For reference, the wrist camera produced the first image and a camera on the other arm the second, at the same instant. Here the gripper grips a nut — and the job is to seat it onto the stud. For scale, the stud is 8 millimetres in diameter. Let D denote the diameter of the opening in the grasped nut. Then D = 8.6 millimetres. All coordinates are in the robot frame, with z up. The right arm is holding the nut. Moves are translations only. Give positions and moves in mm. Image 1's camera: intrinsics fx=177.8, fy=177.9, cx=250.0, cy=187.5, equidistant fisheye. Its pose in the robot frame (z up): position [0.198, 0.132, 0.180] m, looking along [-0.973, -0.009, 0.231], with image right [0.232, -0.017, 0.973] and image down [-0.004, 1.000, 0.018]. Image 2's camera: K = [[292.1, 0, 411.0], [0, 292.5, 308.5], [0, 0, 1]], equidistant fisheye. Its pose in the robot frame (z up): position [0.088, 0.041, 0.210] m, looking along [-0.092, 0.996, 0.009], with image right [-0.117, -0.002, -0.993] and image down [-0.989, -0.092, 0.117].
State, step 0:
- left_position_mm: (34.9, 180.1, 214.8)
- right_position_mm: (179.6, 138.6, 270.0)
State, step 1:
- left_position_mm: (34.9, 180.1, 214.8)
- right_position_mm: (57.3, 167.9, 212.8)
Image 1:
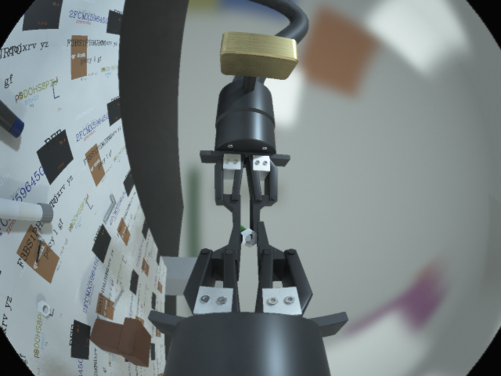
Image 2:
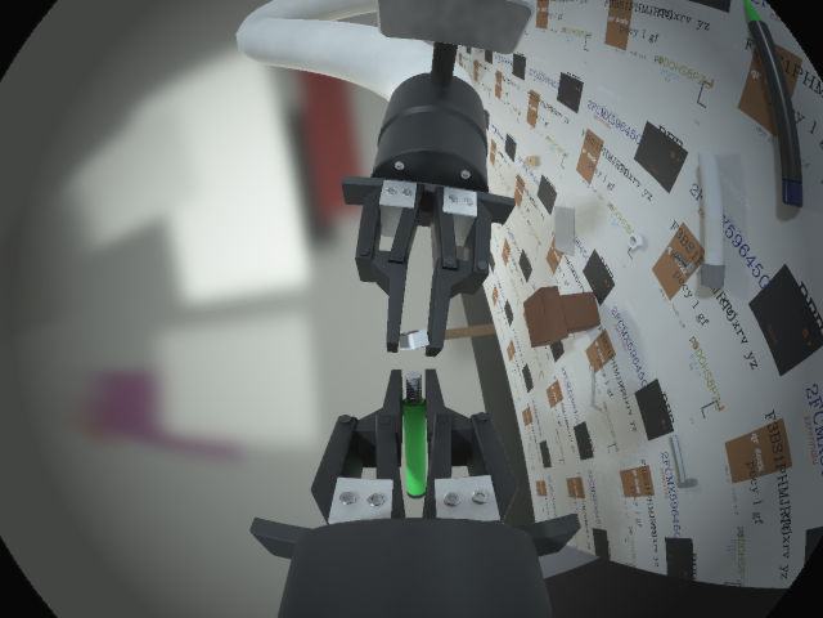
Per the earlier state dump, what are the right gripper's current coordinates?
(57.3, 167.9, 212.8)
